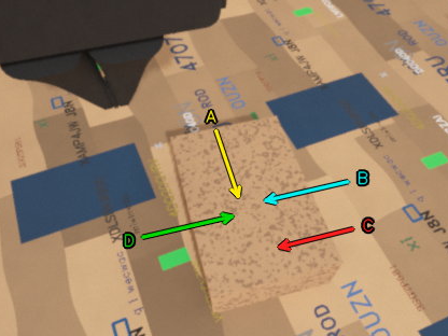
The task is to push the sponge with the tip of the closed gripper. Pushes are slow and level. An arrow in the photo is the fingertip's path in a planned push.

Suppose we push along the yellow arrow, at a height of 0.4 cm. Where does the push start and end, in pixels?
From (216, 130) to (238, 196)

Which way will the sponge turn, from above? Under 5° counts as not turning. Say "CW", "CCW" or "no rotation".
no rotation
